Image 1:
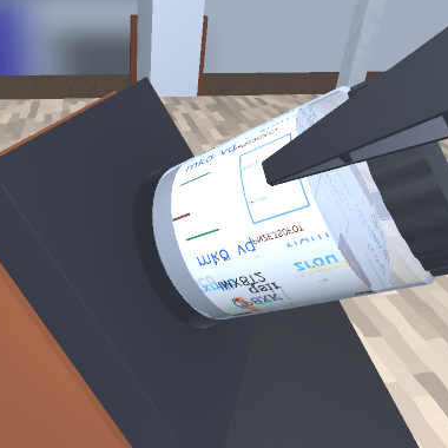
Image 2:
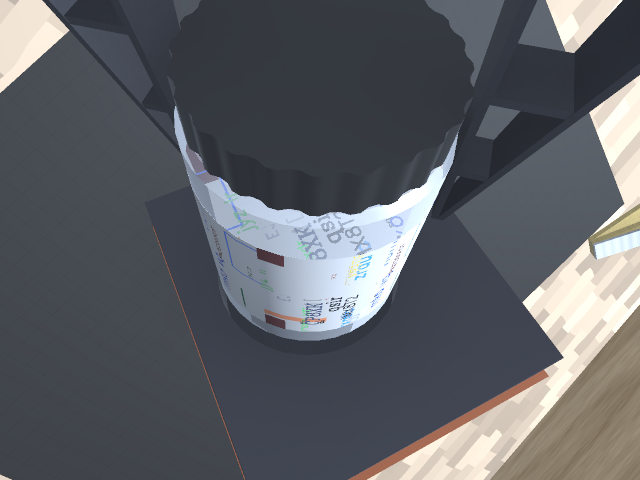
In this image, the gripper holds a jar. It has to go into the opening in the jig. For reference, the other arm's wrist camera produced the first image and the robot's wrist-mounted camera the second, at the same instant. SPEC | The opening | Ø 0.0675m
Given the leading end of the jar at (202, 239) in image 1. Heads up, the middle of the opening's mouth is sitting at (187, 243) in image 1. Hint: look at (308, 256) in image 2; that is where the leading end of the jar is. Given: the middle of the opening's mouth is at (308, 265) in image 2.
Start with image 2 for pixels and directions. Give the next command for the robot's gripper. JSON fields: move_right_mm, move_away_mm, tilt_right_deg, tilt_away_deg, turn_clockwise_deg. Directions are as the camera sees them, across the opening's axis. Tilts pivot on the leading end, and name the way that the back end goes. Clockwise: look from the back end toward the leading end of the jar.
{"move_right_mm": 0.0, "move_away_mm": -0.1, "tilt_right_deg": -4, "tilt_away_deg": 0, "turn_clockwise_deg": 0}
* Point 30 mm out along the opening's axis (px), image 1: (251, 222)
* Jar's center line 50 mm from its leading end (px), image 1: (320, 200)
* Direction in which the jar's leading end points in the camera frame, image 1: [-0.71, 0.36, 0.60]
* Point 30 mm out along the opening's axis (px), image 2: (306, 223)
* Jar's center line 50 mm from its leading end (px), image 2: (314, 168)
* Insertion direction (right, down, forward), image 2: [0.00, 0.49, 0.87]
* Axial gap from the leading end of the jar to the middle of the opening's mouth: 0.73 cm
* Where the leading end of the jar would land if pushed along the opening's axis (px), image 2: (308, 265)
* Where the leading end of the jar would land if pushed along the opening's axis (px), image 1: (187, 243)

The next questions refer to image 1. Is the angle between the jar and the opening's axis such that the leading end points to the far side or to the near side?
Far side

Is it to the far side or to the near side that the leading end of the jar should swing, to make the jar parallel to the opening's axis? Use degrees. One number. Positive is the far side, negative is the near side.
-3.5
